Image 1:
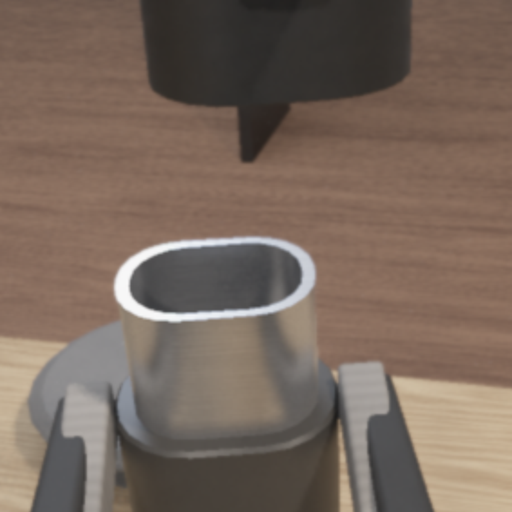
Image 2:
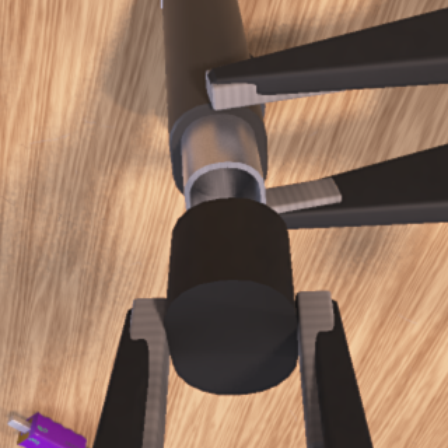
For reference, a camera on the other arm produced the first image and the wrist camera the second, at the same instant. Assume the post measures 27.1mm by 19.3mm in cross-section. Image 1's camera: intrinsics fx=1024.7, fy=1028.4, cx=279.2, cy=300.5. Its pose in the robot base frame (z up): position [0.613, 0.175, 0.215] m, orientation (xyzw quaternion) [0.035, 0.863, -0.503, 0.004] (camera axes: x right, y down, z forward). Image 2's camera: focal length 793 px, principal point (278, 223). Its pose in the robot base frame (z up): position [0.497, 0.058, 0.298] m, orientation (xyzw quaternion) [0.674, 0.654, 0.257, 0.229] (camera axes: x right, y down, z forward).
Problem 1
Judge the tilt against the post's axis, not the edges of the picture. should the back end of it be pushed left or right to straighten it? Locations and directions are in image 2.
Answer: right
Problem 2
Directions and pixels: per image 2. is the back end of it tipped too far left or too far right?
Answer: left
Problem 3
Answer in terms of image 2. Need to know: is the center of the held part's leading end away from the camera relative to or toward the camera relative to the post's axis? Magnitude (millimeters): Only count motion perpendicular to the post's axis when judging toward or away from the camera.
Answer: 10 mm toward
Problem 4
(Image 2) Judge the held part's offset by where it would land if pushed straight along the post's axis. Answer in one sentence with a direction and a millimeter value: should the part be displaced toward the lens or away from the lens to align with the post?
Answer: It should be displaced 10 mm away from the lens.
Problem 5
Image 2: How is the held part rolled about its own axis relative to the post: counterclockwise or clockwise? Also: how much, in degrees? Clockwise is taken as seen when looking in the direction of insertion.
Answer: 2° counterclockwise
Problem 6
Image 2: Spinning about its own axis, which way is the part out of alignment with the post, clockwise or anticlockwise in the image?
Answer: It's out anticlockwise.
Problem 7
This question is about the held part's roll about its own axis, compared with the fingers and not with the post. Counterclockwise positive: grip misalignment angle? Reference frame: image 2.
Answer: +2°
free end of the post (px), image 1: (215, 276)
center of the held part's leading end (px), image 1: (279, 72)
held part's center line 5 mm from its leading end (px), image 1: (277, 31)
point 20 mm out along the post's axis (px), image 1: (203, 143)
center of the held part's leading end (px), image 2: (232, 257)
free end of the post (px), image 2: (226, 207)
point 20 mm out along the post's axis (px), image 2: (233, 264)
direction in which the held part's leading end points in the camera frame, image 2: [-0.05, -0.65, 0.76]
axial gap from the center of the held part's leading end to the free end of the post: 28 mm
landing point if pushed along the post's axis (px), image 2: (221, 174)
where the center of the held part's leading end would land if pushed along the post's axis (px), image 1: (288, 269)
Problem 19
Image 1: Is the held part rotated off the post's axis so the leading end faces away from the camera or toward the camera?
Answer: toward
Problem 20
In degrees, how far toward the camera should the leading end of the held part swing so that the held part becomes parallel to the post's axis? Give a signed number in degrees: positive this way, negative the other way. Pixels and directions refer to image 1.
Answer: -5
